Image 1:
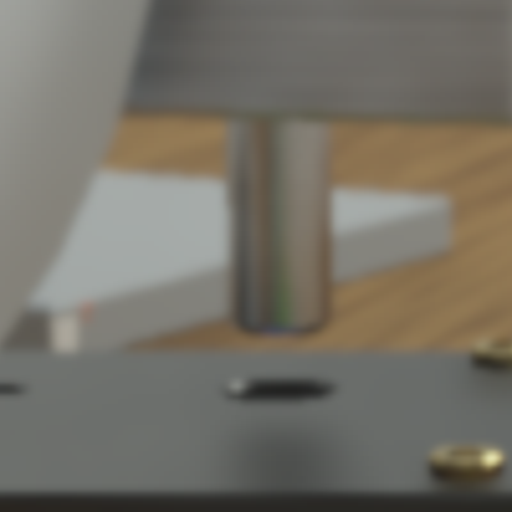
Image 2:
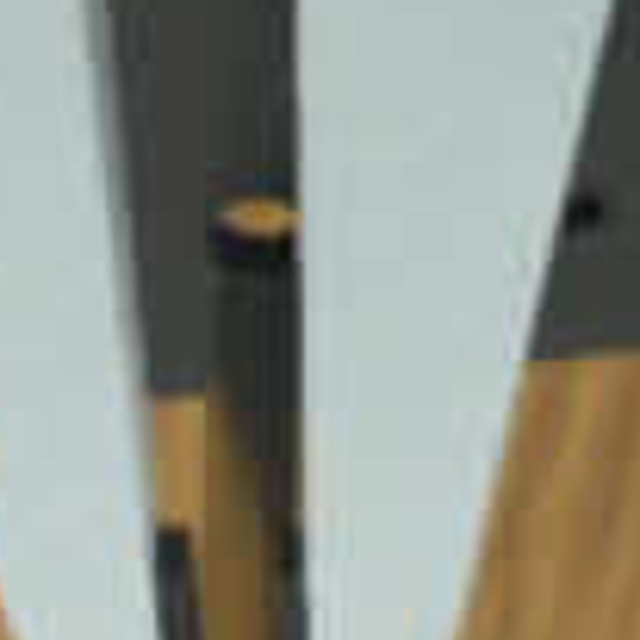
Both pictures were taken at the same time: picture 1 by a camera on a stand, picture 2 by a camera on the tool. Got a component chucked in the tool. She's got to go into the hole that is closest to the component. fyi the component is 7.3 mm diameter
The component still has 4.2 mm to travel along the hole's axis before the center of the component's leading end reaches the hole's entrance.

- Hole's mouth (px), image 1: (279, 390)
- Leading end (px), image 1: (281, 328)
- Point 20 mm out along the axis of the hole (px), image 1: (276, 103)
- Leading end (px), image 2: (259, 299)
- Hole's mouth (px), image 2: (259, 246)
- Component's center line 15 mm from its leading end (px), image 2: (254, 464)
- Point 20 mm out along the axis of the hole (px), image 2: (254, 466)
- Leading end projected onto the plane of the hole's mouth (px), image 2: (260, 254)
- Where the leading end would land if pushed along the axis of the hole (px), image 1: (281, 387)

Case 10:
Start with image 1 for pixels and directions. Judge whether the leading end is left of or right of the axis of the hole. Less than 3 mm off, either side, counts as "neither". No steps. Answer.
neither

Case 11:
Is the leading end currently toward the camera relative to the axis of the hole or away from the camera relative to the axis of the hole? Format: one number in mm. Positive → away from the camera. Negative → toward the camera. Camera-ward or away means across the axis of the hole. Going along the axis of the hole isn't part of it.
1

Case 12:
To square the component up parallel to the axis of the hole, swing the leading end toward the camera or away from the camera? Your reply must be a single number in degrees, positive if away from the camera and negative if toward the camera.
0
